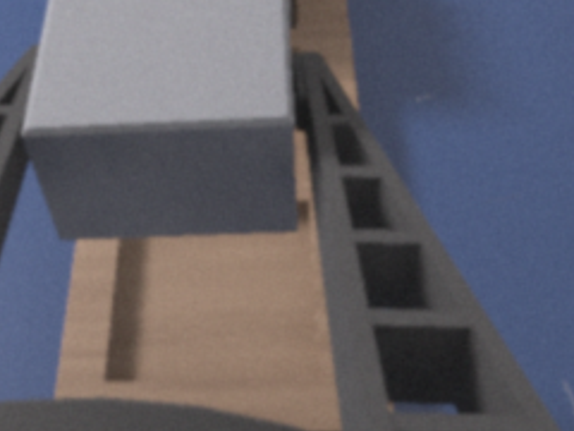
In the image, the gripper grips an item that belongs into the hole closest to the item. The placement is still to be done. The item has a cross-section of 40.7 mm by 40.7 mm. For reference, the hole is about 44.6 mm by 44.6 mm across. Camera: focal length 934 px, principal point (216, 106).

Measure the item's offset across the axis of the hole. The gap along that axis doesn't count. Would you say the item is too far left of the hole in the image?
Yes
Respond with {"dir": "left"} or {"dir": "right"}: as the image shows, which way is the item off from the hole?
{"dir": "left"}
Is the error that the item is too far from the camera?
Yes
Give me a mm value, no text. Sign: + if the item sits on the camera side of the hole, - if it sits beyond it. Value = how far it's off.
-1
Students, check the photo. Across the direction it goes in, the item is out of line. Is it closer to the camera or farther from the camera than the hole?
Farther
